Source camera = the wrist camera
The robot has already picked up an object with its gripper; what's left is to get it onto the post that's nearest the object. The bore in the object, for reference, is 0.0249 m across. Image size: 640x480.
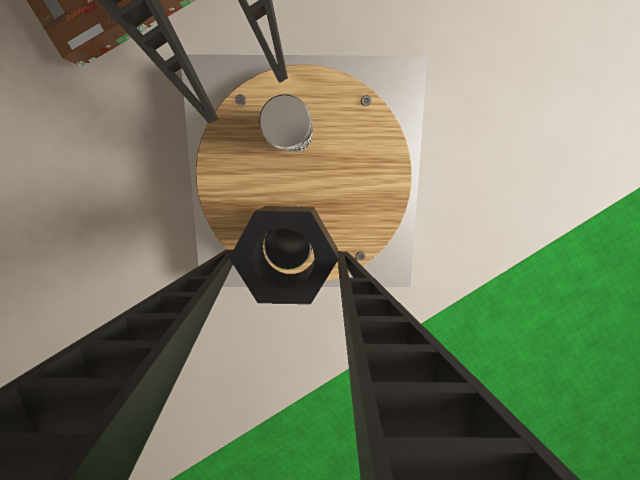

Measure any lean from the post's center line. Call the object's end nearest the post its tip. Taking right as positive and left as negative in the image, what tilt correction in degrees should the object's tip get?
-4°
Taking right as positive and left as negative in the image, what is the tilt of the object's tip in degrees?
4°
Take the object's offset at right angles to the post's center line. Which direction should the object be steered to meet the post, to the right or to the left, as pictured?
It should be steered to the left.
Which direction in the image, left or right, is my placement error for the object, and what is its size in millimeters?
Right, 1.1 mm
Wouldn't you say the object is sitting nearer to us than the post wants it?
Yes
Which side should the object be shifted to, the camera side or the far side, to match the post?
The far side, 2.2 mm.
